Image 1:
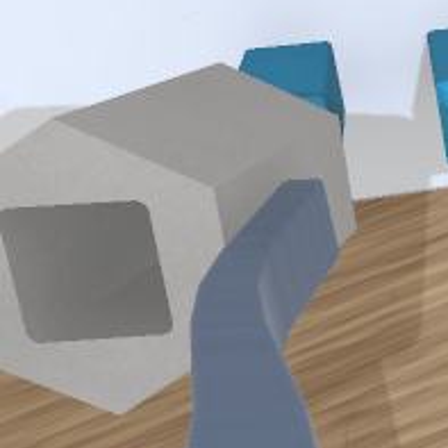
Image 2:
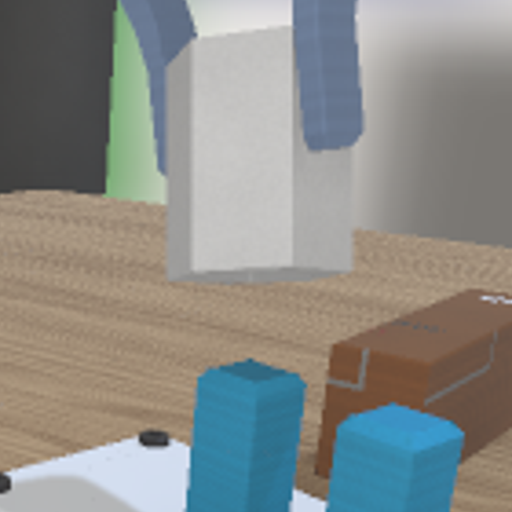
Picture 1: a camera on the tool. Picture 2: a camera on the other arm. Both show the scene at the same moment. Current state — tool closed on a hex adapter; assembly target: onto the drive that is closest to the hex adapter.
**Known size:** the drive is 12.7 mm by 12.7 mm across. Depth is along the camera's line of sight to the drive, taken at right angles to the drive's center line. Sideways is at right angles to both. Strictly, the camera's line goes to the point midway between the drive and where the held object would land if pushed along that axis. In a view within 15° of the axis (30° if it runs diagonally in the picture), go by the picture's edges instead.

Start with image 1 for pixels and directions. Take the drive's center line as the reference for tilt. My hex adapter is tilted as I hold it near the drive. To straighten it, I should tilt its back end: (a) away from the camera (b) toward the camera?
a
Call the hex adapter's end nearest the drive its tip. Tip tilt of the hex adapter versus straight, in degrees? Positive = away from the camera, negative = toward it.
+3°
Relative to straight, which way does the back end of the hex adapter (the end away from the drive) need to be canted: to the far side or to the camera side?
Far side
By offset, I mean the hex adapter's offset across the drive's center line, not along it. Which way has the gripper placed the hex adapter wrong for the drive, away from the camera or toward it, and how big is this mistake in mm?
Toward the camera, 0.7 mm.
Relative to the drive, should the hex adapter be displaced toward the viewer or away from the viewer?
Away from the viewer
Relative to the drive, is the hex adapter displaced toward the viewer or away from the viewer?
Toward the viewer
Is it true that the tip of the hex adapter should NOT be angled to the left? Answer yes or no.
no
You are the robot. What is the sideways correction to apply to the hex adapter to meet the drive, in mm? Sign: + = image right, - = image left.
+3.4 mm
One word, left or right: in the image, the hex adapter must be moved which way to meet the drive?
right
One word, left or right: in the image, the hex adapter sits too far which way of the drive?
left
